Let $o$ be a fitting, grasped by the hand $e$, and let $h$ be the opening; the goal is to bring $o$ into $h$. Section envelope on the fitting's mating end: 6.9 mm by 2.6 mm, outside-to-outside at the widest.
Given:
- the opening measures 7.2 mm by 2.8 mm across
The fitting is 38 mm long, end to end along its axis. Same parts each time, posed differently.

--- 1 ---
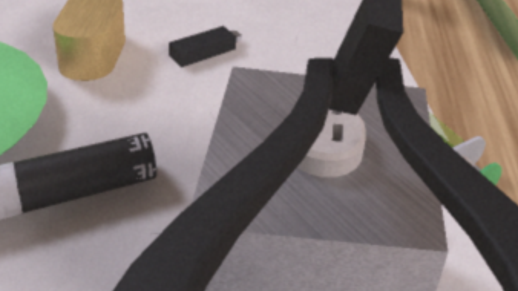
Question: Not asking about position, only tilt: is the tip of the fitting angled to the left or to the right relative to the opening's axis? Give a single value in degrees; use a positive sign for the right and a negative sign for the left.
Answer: -12
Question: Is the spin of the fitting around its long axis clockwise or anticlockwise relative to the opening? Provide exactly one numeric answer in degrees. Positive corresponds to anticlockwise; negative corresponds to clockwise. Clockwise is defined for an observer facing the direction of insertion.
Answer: 3
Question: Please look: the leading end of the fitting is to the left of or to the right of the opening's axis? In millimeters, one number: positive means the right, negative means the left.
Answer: -2
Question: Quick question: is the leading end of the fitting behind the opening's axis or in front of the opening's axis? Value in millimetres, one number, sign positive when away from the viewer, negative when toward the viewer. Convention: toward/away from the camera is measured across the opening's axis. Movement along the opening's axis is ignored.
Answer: 1
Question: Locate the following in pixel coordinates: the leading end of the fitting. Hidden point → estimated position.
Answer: (334,106)
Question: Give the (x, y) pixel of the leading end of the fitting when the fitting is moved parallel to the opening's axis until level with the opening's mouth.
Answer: (331,128)
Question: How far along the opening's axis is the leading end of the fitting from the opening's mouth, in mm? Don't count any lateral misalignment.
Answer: 8 mm

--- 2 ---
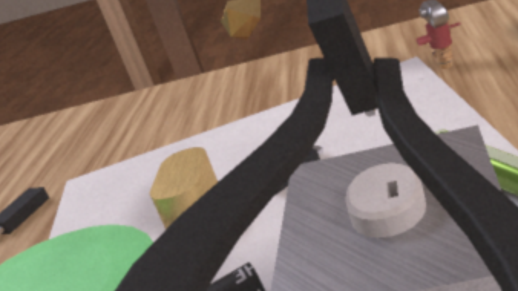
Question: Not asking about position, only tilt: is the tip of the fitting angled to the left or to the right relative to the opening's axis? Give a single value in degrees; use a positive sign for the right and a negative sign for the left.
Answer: 6
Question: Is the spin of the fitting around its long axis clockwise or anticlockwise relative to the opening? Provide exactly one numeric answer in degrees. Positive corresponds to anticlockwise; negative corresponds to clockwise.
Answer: 0
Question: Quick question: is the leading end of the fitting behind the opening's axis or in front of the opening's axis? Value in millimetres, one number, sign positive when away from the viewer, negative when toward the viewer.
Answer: 4
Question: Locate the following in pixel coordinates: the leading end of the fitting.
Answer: (371,109)
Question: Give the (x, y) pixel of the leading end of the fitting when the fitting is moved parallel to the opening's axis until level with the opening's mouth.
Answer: (391,180)
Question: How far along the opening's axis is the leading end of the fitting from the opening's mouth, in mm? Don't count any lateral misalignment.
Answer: 23 mm

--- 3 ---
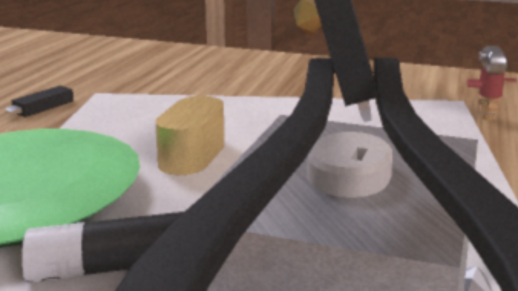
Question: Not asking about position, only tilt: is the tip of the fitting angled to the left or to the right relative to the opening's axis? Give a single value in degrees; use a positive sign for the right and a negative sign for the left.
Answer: 18
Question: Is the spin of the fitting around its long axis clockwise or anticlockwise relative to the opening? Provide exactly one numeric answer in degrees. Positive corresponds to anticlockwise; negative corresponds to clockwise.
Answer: 14
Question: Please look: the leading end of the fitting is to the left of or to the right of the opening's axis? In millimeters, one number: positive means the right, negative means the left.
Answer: 2
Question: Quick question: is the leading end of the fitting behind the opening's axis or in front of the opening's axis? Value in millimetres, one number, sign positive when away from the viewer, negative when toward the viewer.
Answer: 1
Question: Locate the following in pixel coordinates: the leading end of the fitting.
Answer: (367,118)
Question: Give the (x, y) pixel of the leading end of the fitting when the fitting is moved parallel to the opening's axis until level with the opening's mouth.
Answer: (366,152)
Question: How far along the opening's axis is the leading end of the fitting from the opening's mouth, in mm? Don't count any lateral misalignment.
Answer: 9 mm

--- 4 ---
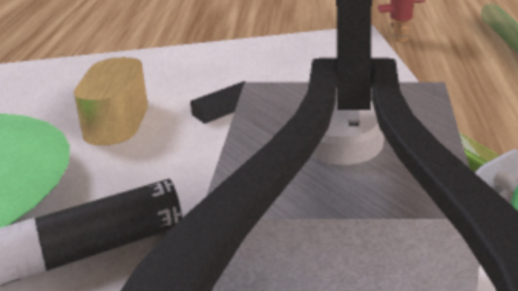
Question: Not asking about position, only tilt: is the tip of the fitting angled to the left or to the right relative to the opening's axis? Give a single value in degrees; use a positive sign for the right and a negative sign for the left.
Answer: 0
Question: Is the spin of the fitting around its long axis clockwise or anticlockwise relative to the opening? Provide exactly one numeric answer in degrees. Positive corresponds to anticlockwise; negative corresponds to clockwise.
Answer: 0
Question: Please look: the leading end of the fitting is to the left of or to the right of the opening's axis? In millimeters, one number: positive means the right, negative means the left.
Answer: 0
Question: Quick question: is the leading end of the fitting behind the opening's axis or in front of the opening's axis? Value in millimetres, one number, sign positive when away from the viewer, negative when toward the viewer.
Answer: 0
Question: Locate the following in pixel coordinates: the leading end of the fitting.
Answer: (354,118)
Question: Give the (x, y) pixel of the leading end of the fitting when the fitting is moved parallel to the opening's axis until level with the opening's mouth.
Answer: (354,119)
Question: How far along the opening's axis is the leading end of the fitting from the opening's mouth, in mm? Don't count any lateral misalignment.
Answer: 0 mm

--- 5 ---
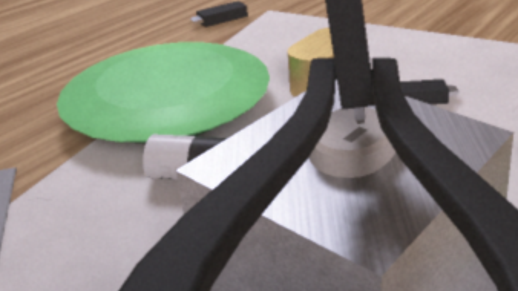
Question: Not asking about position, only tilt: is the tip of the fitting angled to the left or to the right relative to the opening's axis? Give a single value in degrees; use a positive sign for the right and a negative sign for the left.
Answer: 7
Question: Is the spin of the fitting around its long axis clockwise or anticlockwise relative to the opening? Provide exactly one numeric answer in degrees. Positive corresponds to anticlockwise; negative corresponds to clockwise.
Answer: 36
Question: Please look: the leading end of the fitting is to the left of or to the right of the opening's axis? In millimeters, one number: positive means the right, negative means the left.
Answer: 1
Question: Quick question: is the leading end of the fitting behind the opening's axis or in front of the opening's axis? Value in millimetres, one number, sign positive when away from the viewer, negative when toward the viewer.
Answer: 2
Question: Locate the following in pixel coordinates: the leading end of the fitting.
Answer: (360,119)
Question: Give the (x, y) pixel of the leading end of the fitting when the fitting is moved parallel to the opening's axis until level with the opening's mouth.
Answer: (361,131)
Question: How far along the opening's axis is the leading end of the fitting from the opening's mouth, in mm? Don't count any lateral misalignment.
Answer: 3 mm
